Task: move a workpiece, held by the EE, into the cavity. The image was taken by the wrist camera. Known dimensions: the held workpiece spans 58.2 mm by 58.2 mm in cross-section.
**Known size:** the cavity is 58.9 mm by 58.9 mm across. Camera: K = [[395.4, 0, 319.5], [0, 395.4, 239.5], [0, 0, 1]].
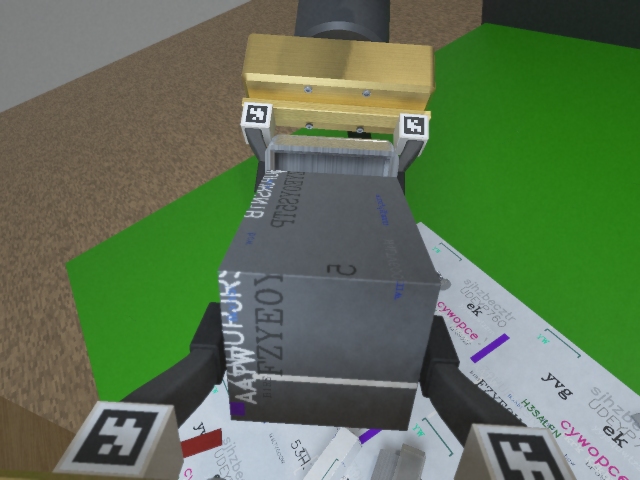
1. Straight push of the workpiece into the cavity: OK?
Yes. It's lined up and straight, so guide it straight in.

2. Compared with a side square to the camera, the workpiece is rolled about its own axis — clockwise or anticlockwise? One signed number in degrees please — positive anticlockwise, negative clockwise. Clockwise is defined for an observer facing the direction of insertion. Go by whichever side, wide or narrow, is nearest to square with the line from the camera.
-1

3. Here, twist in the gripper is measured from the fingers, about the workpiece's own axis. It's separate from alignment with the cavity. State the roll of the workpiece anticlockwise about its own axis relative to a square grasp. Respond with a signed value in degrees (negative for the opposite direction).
0

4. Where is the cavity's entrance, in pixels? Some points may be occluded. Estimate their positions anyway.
(328, 210)

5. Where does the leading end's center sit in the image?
(328, 231)

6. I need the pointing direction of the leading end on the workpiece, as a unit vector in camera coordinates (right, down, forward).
[0.03, -0.47, 0.88]

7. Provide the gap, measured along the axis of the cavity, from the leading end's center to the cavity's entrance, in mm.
25.6

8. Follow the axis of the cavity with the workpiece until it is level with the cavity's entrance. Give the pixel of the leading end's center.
(328, 209)

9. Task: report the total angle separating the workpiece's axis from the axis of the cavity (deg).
0

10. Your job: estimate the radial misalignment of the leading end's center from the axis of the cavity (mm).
0.2
